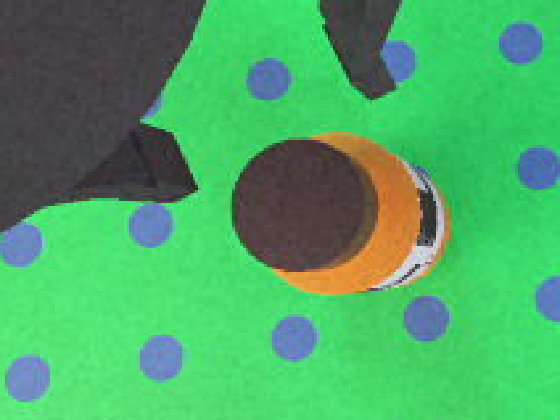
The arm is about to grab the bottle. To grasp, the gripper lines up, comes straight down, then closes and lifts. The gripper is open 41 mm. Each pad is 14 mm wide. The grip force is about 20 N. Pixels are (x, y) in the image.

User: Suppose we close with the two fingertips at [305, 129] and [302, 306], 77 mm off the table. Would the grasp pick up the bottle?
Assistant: Yes
